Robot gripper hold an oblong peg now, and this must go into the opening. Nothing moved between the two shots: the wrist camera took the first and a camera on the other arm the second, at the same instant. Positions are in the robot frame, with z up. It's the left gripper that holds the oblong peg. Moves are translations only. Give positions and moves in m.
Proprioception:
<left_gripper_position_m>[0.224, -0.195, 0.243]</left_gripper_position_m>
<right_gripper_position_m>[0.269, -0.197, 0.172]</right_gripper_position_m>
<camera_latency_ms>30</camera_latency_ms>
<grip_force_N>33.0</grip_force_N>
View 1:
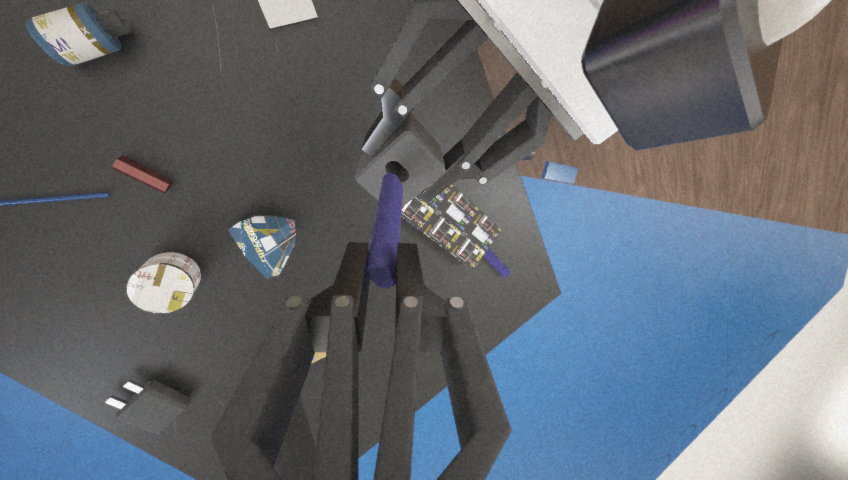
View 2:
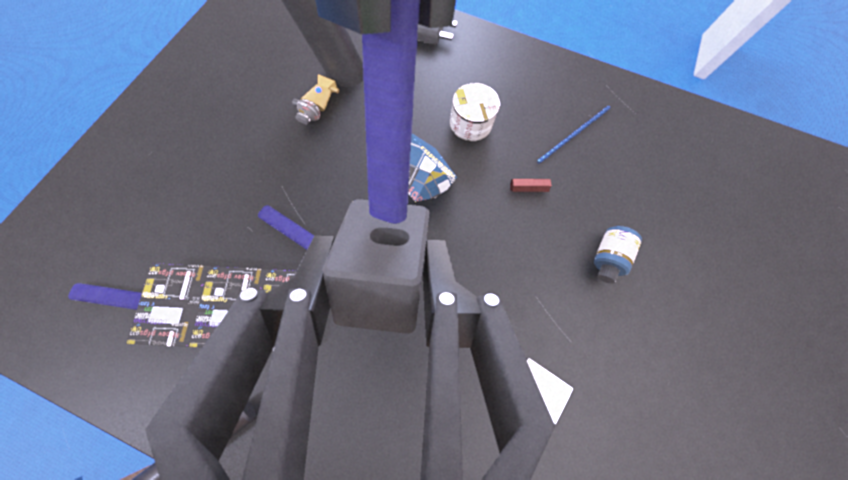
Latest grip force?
33.0 N
